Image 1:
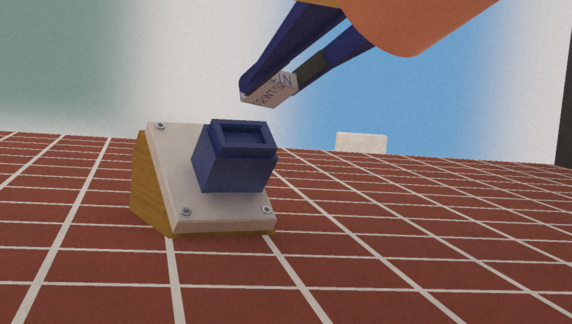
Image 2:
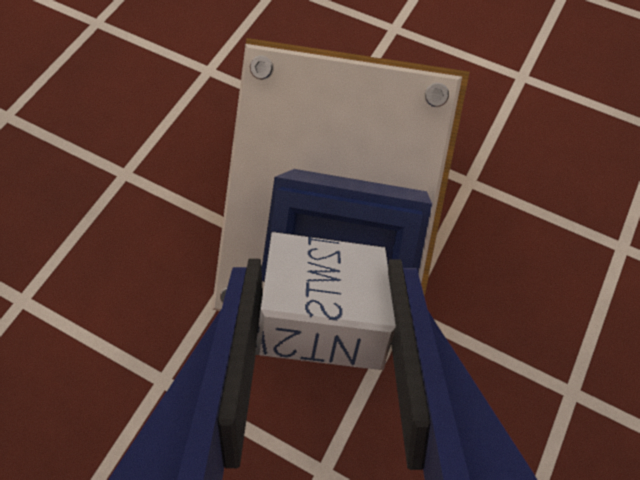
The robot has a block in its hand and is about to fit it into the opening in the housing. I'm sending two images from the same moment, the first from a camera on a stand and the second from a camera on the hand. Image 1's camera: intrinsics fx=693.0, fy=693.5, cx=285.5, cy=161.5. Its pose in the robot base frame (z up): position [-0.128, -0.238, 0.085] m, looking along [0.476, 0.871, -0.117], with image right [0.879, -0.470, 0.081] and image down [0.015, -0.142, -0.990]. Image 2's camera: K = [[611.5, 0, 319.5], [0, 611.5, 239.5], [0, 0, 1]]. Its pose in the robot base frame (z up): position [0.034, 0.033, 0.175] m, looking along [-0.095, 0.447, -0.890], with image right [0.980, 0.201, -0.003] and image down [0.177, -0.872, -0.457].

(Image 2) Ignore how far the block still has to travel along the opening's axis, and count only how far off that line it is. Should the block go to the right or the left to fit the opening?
It should go to the right.
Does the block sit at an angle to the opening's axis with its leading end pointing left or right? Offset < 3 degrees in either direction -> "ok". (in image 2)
Left
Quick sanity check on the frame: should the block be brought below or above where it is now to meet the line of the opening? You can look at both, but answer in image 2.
Below
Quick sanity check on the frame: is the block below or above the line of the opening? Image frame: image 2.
Above
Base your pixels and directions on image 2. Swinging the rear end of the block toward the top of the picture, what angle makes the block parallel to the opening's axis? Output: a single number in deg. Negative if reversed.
22
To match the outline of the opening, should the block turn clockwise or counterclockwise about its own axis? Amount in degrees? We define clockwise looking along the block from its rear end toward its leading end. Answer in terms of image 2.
1 degree counterclockwise
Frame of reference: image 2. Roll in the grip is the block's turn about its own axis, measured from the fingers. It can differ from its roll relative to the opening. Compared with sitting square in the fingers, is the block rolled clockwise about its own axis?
Yes
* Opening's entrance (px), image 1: [245, 133]
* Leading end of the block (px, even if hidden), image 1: [255, 98]
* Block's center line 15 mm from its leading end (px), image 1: [272, 84]
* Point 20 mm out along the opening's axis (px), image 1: [257, 105]
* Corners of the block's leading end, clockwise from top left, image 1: [239, 87], [269, 94], [271, 108], [240, 101]
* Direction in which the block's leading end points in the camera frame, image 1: [-0.59, 0.37, 0.72]
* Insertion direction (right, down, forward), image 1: [-0.35, 0.69, 0.63]
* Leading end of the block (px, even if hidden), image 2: [324, 258]
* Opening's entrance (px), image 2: [340, 248]
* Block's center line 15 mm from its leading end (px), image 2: [324, 311]
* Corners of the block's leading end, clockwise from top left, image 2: [275, 234], [379, 248], [371, 282], [270, 269]
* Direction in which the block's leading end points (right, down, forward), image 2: [0.01, -0.54, 0.84]
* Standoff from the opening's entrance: 2.3 cm
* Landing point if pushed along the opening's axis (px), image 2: [337, 236]
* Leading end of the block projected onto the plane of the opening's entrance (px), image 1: [241, 130]
